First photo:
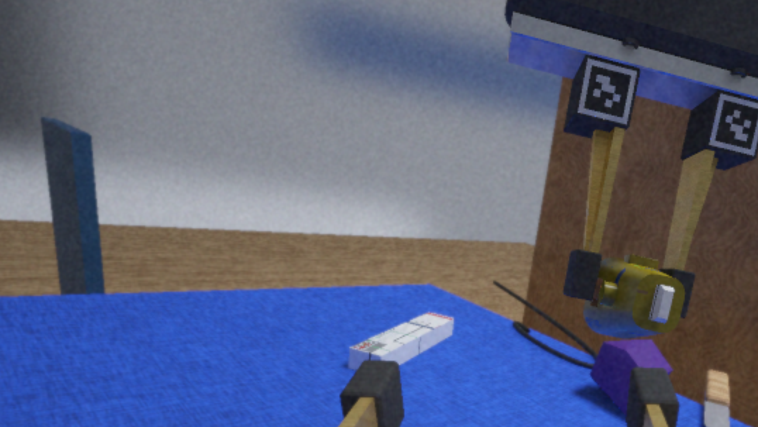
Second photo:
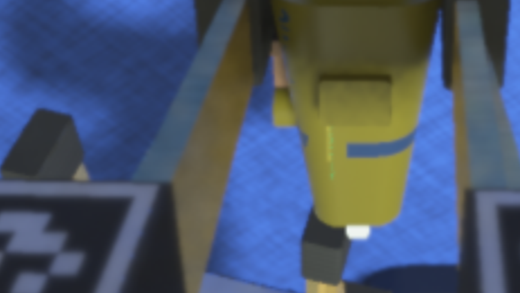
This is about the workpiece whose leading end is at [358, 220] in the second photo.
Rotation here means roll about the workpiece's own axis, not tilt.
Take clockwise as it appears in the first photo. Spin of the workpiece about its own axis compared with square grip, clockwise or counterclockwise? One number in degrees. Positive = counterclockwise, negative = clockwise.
-2
